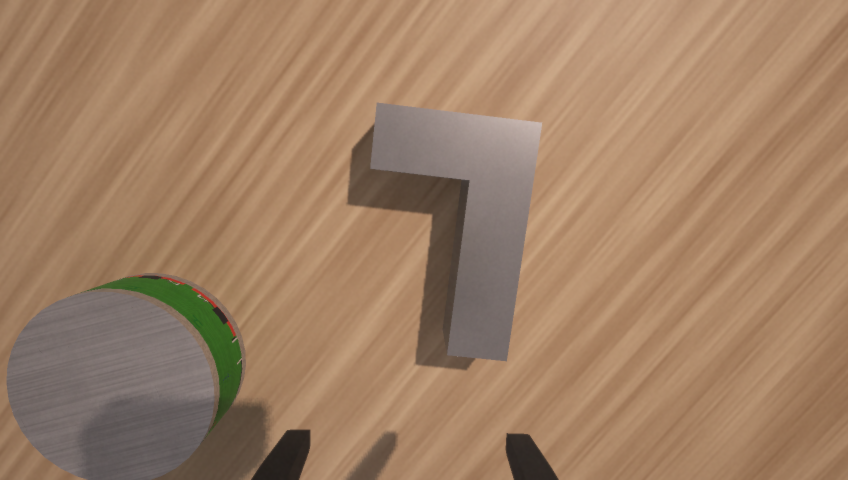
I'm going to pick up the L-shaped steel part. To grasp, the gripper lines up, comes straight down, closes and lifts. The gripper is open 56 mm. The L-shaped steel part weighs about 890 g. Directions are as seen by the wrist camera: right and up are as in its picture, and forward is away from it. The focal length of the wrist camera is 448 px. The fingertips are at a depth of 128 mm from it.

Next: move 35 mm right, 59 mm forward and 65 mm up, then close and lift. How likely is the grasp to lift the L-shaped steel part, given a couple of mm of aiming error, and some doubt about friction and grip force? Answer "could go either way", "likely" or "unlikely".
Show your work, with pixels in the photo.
Open fingertips: (429, 220) and (563, 223)
Their height above the table: 26 mm
Way in: clear.
The fingers overlap it by 6 mm from their tips.
Width at the pads: 26 mm
Once gripped, the pads press on it about 5° from head-on.
Weight: about 890 g
Center of mass: (469, 211), 10 mm horizontally from the middle of where it's gripped
The pads can hold that.
Answer: likely
